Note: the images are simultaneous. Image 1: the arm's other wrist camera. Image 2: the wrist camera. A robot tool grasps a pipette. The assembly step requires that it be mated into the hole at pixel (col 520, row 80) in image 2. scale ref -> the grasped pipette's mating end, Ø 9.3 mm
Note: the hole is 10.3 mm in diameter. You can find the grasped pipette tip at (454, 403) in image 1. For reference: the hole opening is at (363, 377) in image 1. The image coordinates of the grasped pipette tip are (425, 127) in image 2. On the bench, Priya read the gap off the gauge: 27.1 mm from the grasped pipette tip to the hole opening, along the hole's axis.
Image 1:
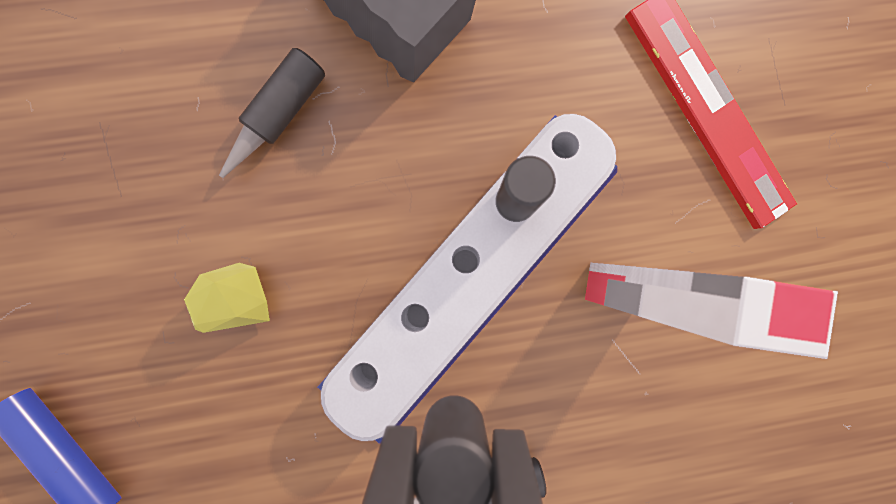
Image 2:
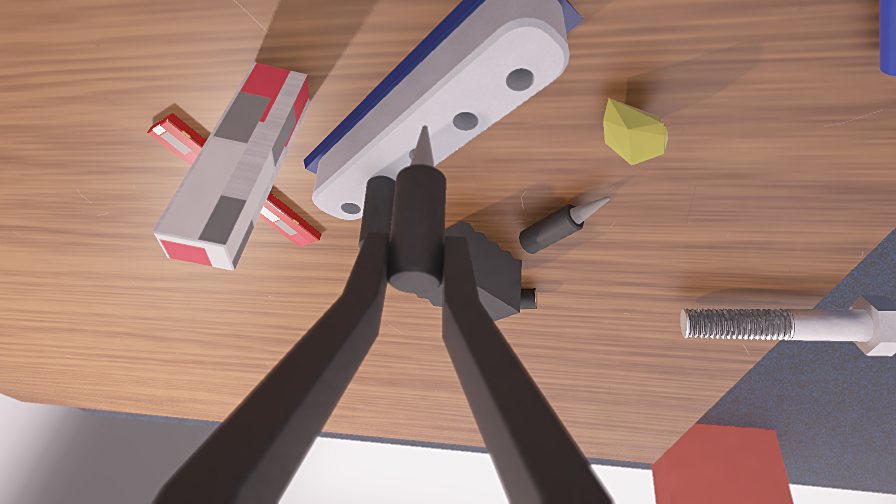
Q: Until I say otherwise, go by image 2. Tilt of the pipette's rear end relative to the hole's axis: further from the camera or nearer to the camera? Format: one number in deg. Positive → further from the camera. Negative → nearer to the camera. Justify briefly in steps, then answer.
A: If it were straight, the pipette would be seen about 46° from end-on
It's seen about 45° from end-on
Its rear end leans 46 - 45 = 1° nearer to the camera, so its leading end points further from the camera
So: -1
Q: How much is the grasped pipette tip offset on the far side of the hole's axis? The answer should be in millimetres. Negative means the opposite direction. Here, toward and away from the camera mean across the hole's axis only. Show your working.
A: Image 2: leading end at (425, 127), hole at (520, 80)
Image 1: leading end at (454, 403), hole at (363, 377)
Let g be the gap along the axis, d the offset away from image 2's camera, and s the offset to the right in image 2
s ≈ -32.5 mm
In image 2 it looks 10.4 mm out along the axis: 0.65 g + 0.75 d + 0.1 s = 10.4
In image 1 it looks -14.2 mm out along the axis: 0.26 g - 0.6 d + 0.75 s = -14.2
Solving: g = 27.0 mm, d = -5.2 mm
So: -5.2
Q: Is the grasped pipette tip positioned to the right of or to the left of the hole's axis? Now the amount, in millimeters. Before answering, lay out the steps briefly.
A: Leading end at (425, 127), hole at (520, 80)
Gap along the axis ≈ 27.1 mm
Pushed straight in, it lands at (428, 70)
Its miss has a component of 91.5 px to the left
Scale that way ≈ 2.82 px/mm
Offset = 91.5 / 2.82 = 32.4 mm
So: Left, 32.4 mm
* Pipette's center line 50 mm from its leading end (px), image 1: (453, 468)
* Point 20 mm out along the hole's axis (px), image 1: (351, 389)
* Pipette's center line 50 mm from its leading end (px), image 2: (415, 262)
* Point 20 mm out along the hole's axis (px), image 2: (523, 120)
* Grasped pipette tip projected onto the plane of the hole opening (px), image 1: (455, 385)
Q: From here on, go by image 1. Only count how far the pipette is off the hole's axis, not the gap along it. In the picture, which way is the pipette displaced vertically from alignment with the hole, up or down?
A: Down
